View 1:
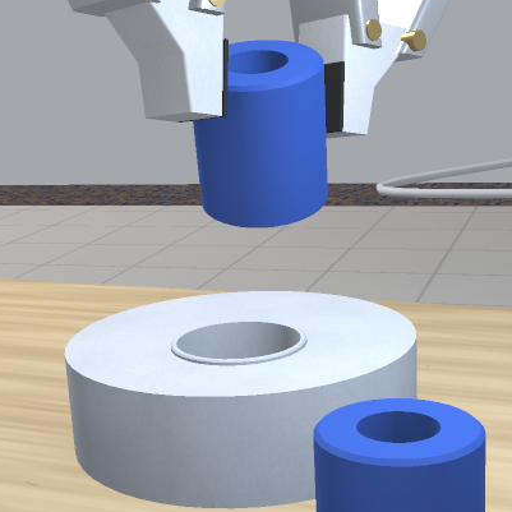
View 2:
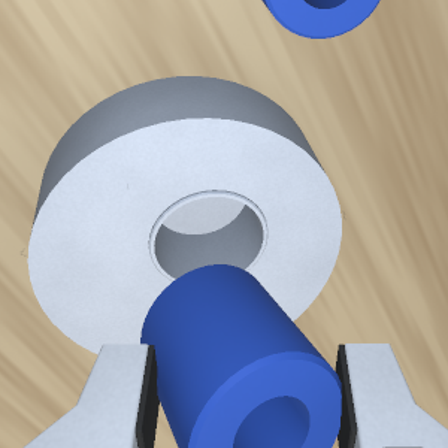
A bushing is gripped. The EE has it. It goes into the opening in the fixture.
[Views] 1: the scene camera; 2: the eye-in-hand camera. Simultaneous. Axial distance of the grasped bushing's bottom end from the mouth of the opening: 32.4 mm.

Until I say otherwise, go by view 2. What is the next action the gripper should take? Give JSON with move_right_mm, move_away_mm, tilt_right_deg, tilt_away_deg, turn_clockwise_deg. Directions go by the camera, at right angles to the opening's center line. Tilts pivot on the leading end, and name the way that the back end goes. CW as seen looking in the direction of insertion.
{"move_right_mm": 4.2, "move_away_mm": 6.3, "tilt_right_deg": -14, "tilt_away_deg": 11, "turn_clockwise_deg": 0}
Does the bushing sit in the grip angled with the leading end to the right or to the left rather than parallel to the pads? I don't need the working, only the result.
left
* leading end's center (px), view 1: (264, 197)
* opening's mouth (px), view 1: (238, 339)
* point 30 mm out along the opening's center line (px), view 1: (230, 209)
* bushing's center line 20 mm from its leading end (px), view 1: (258, 110)
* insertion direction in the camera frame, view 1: [0.06, 0.96, 0.28]
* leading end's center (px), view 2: (207, 327)
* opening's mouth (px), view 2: (209, 242)
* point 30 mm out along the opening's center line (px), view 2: (229, 334)
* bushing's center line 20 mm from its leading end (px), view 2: (246, 391)
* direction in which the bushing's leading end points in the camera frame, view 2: [-0.41, -0.19, 0.89]
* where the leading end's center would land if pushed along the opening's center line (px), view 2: (190, 226)
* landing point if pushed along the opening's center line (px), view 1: (271, 339)
